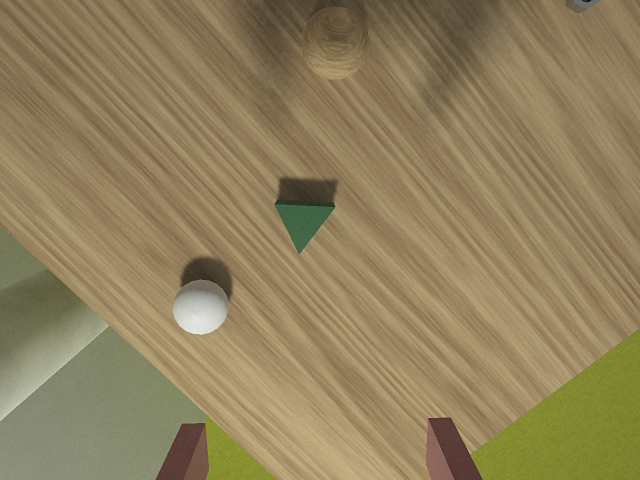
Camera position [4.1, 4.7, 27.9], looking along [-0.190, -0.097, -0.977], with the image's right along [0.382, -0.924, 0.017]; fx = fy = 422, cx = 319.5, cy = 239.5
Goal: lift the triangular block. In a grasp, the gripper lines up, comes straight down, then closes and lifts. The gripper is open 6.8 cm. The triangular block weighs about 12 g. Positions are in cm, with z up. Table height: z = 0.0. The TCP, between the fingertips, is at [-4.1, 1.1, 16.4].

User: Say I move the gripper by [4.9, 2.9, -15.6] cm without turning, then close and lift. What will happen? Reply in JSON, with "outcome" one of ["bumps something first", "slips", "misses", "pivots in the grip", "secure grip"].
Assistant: {"outcome": "secure grip"}
